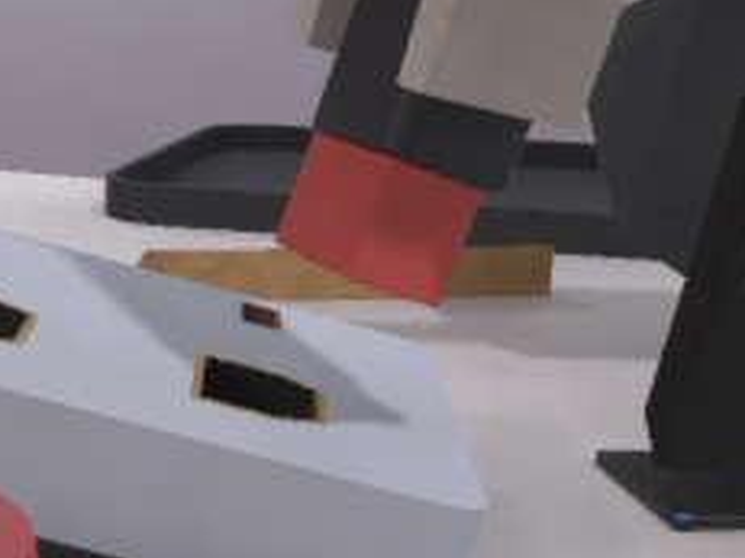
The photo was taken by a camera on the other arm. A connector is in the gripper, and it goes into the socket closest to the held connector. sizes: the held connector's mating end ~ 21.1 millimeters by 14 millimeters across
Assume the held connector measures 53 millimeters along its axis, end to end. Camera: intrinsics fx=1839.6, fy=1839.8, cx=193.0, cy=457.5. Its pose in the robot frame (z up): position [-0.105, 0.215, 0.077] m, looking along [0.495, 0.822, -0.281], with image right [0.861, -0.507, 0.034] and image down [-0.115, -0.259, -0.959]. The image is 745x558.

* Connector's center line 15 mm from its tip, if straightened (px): (396, 153)
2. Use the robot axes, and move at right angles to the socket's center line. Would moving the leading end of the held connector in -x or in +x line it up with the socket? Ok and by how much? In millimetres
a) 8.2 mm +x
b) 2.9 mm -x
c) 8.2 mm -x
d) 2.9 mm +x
b
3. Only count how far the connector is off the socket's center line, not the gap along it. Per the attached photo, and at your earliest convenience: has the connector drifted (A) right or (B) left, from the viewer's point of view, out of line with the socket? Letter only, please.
A
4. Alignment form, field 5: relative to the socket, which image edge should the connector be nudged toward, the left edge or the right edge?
Left edge
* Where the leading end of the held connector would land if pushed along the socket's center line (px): (318, 418)
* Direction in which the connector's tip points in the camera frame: [-0.34, 0.92, 0.18]
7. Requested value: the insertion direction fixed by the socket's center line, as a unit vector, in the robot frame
[-0.19, 0.12, -0.97]
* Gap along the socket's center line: 17.6 mm
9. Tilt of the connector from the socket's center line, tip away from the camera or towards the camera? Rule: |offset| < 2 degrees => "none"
Towards
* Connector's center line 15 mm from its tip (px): (406, 155)
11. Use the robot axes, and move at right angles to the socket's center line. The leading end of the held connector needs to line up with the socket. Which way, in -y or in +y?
+y
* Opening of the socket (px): (259, 390)
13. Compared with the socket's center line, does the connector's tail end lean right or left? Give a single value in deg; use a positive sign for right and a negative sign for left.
4
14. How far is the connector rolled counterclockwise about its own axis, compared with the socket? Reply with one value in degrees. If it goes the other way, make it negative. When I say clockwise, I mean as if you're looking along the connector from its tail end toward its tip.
22
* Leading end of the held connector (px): (360, 277)
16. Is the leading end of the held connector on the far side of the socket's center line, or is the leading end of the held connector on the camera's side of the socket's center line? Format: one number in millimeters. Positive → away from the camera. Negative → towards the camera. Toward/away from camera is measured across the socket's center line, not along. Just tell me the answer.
-5.2
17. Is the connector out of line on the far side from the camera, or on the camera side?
On the camera side, 5.2 mm.
